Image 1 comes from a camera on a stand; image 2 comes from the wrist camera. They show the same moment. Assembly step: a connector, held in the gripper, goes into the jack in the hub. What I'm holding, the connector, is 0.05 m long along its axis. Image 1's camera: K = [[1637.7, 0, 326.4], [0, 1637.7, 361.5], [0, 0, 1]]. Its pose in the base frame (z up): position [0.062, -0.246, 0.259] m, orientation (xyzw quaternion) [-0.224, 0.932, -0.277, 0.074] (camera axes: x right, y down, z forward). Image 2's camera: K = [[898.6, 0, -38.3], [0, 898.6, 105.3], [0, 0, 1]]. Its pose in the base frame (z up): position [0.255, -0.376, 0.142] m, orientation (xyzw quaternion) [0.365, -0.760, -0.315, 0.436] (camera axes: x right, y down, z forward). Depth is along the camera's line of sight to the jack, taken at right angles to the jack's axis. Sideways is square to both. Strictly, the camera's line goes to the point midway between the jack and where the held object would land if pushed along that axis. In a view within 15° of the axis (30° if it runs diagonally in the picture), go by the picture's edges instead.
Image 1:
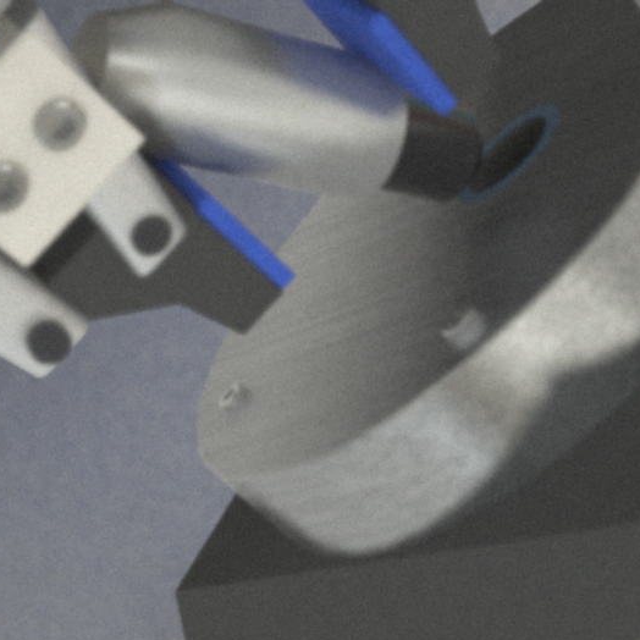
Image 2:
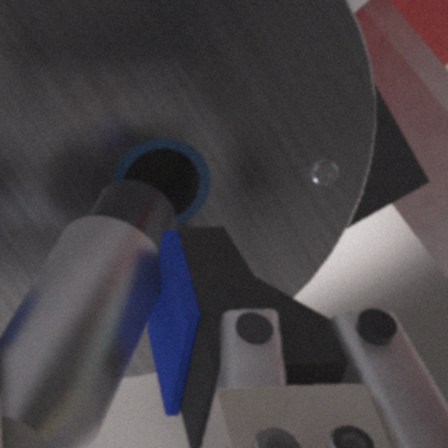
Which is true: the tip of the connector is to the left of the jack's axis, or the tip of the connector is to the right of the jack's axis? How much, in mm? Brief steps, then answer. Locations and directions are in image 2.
Tip at [140, 204], jack at [161, 184]
Gap along the axis ≈ 4.8 mm
Pushed straight in, it lands at [135, 193]
Its miss has a component of 27.4 px left
Scale that way ≈ 6.03 px/mm
Offset = 27.4 / 6.03 = 4.5 mm
Final answer: left, 4.5 mm

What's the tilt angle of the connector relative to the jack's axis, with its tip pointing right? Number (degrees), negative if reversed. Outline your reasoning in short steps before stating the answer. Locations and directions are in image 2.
Tip at [140, 204]
30 mm back along its center line: [73, 334]
If it were straight, that would be at [184, 295]
The difference has a component of 119.7 px left
At about 7.42 px/mm, that's 119.7 / 7.42 = 16.1 mm
Its rear end leans asin(16.1 / 30) = 32° that way, so its tip points right
Final answer: 32

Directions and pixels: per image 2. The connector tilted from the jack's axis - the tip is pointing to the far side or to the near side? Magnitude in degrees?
near side, 2°

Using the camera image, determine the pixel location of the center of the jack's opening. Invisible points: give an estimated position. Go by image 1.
[507, 154]

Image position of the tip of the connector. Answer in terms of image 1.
[460, 155]

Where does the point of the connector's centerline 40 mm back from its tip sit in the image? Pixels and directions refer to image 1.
[167, 82]

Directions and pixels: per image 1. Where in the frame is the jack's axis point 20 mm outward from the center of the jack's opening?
[396, 40]

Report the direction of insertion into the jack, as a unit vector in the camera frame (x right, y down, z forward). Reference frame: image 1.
[0.70, 0.64, 0.33]

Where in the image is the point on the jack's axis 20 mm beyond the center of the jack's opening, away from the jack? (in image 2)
[190, 235]

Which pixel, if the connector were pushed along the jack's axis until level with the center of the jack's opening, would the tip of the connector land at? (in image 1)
[487, 181]

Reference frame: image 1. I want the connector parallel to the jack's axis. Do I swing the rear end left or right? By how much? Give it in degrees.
right, 25°

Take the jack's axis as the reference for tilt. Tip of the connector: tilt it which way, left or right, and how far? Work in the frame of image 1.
25° to the left
